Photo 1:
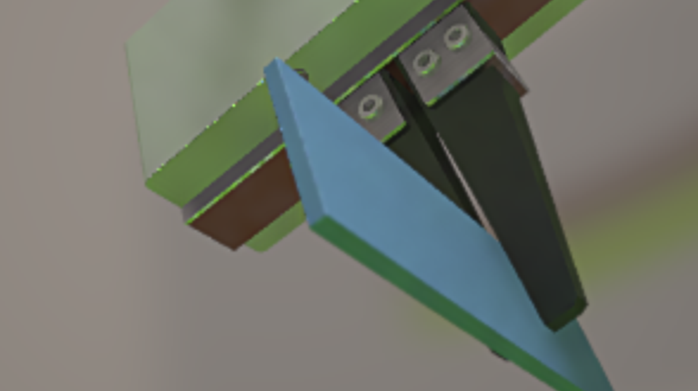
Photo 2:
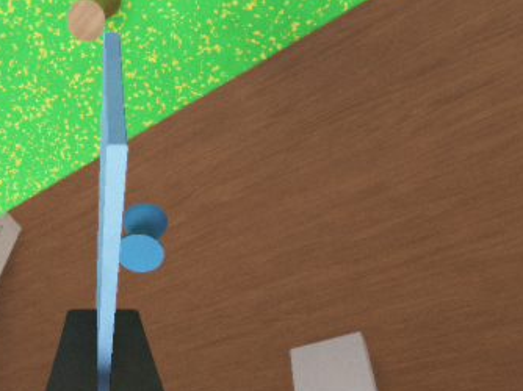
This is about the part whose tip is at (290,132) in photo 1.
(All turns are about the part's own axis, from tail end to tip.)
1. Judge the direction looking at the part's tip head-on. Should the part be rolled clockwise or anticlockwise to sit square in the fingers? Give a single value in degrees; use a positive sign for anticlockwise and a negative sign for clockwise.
0
